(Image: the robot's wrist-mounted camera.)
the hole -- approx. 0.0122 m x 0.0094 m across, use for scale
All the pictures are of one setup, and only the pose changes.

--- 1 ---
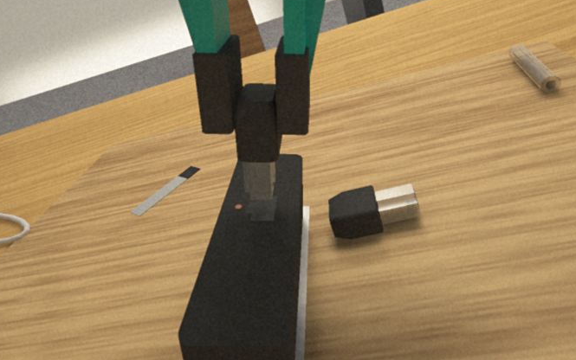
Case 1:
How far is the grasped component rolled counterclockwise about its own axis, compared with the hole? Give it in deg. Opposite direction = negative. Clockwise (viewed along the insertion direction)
0
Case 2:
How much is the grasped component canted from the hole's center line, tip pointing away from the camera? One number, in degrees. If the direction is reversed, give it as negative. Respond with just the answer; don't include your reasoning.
0
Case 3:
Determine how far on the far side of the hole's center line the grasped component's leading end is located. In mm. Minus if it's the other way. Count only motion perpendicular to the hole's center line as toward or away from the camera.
0.0
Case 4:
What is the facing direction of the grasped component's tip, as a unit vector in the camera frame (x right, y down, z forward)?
[-0.02, 0.91, 0.42]

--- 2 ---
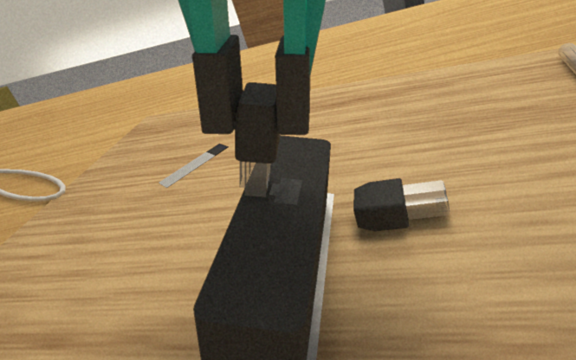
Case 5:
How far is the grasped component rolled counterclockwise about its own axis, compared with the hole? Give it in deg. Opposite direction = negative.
6
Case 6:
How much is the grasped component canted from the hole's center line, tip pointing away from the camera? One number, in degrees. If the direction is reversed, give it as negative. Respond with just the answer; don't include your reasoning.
3
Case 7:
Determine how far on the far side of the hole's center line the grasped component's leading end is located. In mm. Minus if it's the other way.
2.9
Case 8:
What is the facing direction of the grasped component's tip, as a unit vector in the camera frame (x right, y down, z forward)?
[-0.10, 0.87, 0.48]

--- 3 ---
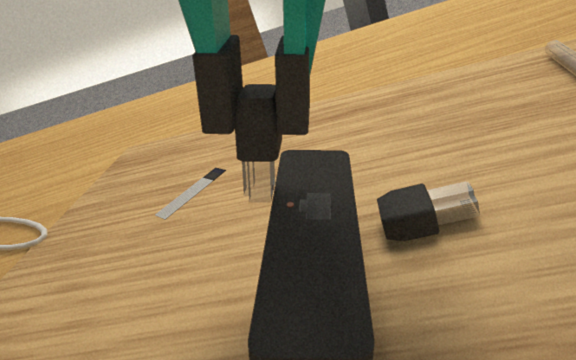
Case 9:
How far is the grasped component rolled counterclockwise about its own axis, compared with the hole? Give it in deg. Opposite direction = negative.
0
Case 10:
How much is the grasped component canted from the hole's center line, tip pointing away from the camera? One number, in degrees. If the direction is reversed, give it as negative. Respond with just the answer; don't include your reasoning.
-4
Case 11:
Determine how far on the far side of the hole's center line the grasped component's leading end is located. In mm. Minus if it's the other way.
7.1
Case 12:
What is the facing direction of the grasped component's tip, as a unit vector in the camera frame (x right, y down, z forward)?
[-0.01, 0.94, 0.33]

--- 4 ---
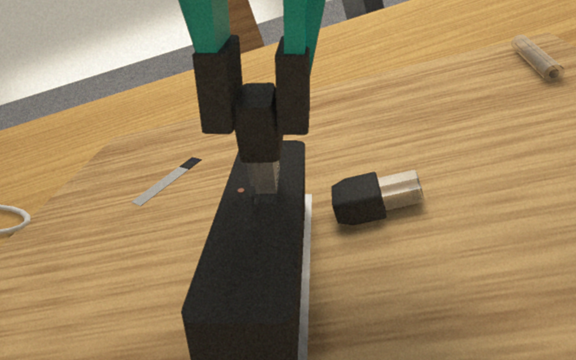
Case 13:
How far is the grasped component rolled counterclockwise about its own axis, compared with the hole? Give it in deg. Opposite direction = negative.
0
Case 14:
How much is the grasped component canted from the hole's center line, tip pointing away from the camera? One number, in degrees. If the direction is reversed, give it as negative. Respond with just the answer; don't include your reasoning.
8
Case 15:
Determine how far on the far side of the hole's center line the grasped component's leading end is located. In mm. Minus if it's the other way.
2.2
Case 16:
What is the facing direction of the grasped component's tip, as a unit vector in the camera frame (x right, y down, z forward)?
[0.03, 0.84, 0.55]

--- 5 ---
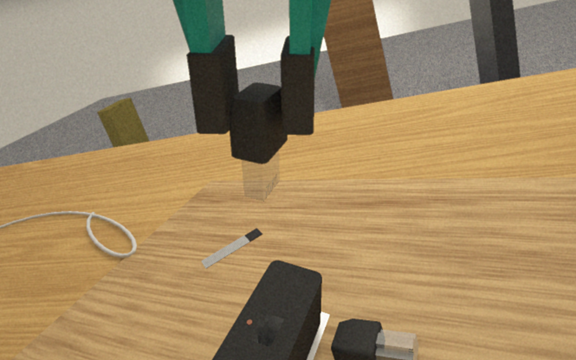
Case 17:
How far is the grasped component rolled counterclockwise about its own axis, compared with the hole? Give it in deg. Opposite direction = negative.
0
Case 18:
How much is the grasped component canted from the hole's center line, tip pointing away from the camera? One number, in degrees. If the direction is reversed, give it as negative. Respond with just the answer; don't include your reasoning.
0
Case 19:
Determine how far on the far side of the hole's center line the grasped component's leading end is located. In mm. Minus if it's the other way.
0.1
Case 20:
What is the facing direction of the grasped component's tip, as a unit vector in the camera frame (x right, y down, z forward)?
[-0.02, 0.91, 0.40]

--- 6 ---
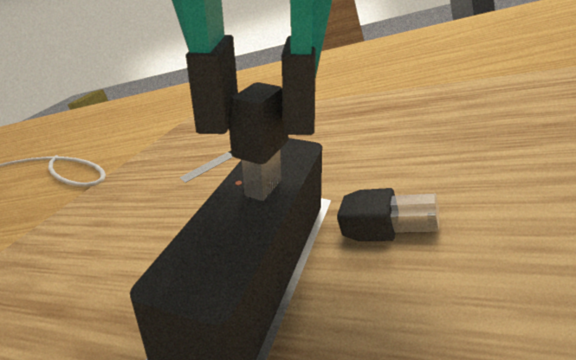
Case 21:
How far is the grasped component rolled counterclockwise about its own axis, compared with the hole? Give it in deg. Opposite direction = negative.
-7
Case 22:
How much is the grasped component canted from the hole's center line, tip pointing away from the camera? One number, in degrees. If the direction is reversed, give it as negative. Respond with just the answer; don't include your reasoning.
0
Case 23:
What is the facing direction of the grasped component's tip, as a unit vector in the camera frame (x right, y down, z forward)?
[-0.02, 0.91, 0.42]

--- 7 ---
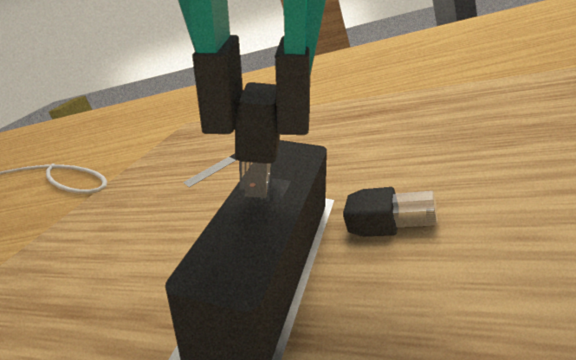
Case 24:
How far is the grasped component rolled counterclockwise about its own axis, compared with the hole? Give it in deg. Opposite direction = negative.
14
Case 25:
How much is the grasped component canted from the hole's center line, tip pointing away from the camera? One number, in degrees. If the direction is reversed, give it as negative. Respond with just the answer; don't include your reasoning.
4
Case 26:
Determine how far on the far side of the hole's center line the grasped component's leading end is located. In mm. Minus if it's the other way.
-5.7
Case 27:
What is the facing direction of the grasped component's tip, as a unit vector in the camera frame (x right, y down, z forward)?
[-0.09, 0.88, 0.46]

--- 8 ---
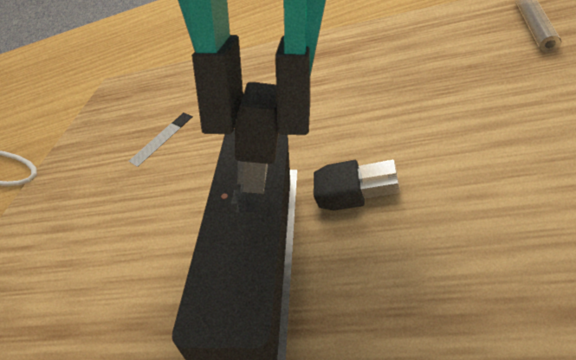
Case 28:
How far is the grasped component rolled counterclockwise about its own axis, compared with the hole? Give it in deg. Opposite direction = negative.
0
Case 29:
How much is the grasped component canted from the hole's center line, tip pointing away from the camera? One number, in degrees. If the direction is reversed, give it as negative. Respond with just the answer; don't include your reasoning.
-5
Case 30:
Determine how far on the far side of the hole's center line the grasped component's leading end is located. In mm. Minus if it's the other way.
-0.8
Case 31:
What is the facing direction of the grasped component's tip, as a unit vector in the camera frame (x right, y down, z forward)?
[-0.14, 0.83, 0.55]
